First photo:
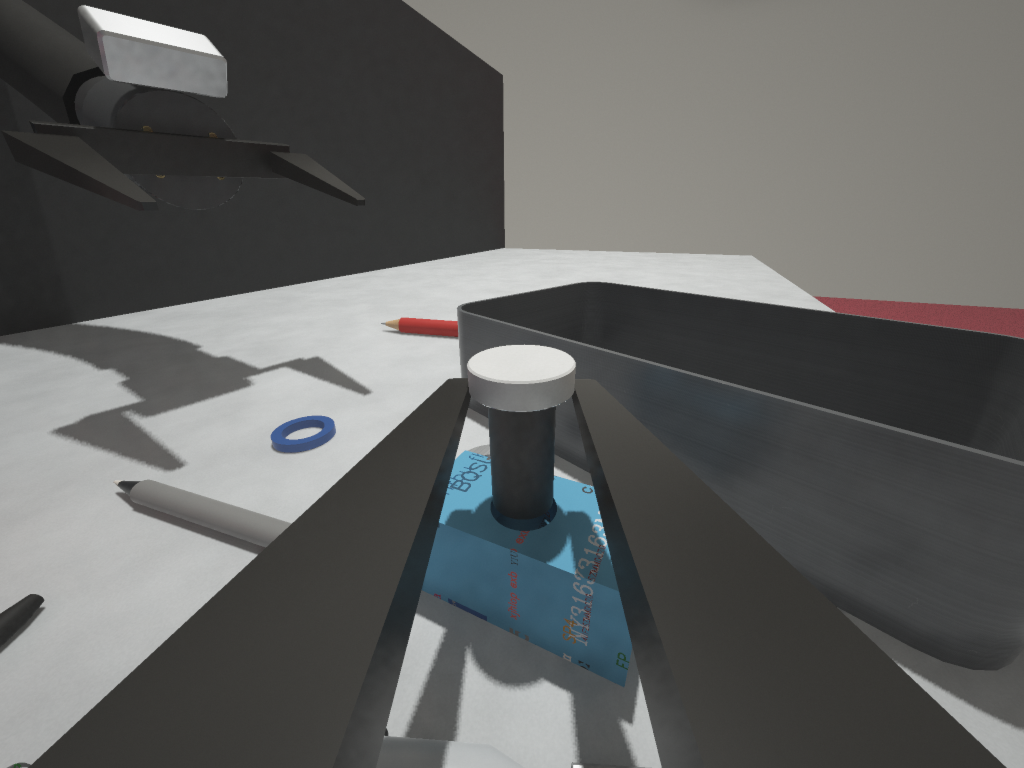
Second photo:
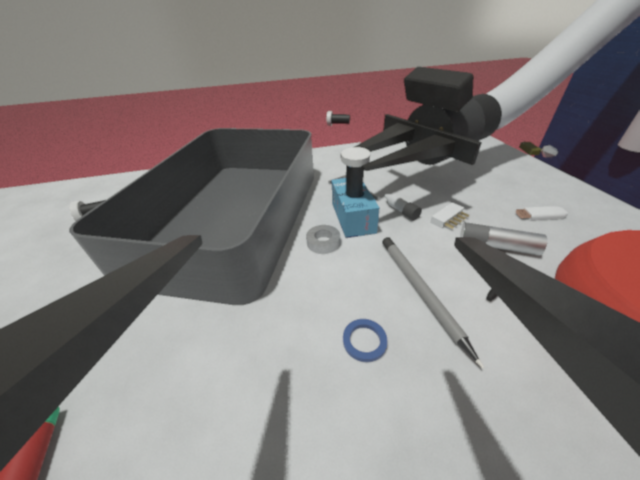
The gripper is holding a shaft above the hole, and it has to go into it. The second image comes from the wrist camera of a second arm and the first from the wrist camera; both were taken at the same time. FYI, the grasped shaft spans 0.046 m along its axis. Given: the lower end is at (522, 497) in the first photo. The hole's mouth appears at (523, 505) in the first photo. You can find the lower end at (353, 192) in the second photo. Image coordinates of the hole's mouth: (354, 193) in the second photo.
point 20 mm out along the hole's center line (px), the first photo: (524, 451)
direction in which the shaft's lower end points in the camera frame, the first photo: [0.02, 0.92, 0.40]
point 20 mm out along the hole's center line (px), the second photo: (355, 177)
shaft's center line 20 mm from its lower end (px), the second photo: (354, 176)
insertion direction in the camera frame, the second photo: [0.04, 0.77, 0.64]
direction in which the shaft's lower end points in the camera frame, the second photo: [0.04, 0.76, 0.65]
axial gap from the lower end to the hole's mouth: 0.16 cm
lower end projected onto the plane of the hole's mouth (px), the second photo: (353, 194)
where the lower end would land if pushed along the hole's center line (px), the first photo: (522, 501)
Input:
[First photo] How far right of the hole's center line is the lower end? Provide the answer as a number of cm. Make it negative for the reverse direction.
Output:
-0.03
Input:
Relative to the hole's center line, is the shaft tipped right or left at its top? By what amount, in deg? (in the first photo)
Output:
1 degree left
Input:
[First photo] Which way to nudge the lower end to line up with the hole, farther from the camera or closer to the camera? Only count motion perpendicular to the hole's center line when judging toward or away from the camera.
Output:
closer
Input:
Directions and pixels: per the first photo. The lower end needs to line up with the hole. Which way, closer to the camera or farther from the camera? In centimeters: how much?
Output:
0.19 cm closer
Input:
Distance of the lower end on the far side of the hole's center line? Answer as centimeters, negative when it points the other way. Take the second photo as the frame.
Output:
-0.14
